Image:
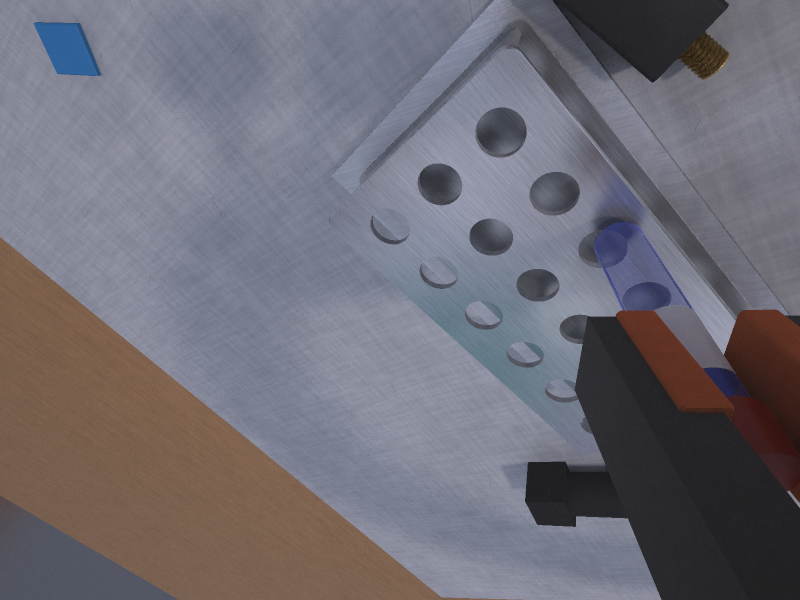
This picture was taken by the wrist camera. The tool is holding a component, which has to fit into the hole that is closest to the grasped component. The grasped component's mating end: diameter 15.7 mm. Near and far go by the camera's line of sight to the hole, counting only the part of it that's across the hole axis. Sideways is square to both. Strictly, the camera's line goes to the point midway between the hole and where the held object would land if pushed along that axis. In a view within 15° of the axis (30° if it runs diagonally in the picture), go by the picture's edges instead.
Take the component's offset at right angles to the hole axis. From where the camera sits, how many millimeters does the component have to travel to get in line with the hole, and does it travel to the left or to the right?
4.9 mm, to the left
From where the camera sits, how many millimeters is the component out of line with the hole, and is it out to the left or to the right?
4.9 mm, to the right
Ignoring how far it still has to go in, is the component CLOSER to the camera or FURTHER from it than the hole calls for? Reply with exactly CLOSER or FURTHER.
CLOSER
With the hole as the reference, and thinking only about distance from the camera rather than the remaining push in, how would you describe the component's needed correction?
Further from the camera
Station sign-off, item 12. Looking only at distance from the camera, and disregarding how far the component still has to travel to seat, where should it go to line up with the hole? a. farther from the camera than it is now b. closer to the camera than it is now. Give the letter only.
a
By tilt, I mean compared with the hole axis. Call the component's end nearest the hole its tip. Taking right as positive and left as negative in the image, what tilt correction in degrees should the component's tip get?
12°
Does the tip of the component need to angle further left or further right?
Further right
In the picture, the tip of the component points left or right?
left
